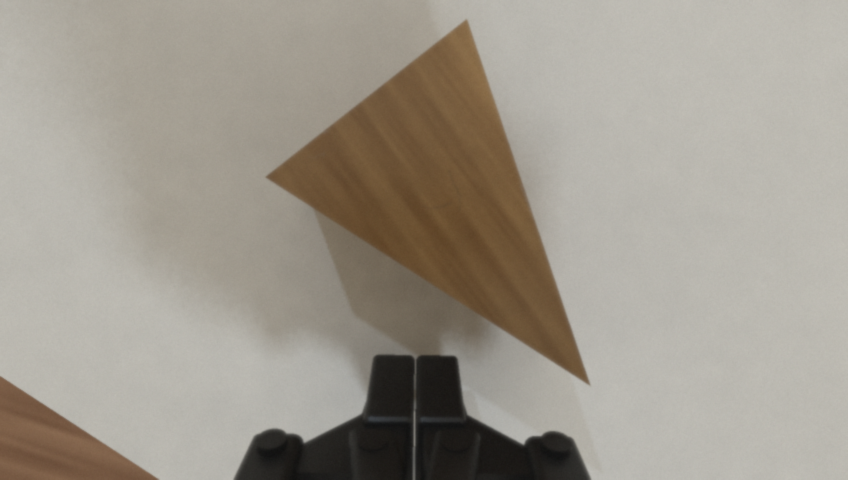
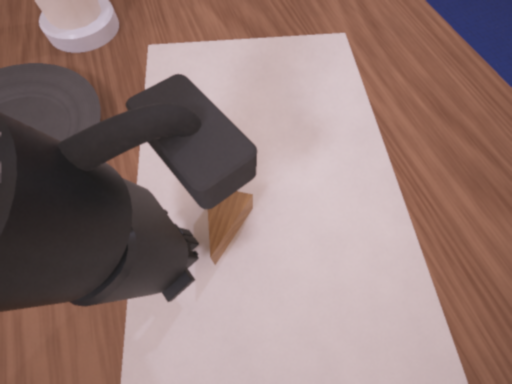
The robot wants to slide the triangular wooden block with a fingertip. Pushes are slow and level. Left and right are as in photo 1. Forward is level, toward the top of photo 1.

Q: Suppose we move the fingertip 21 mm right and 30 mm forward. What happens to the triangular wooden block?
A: It slides, and turns counterclockwise by about 45° (seen from above).

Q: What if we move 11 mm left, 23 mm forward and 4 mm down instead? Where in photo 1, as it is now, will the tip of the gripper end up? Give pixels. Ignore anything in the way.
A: (363, 283)

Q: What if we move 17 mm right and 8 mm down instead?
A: (489, 385)
